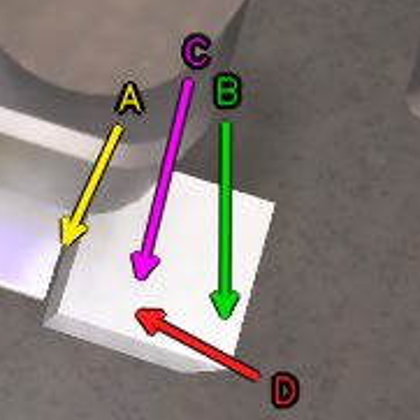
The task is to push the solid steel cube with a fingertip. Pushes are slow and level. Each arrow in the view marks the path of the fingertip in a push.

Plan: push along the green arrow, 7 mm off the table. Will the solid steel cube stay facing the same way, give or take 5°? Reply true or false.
false

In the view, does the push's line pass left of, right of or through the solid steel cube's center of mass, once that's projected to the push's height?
Right of it

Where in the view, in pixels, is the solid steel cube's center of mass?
(148, 269)

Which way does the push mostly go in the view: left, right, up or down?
down

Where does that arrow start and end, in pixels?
From (226, 124) to (224, 313)
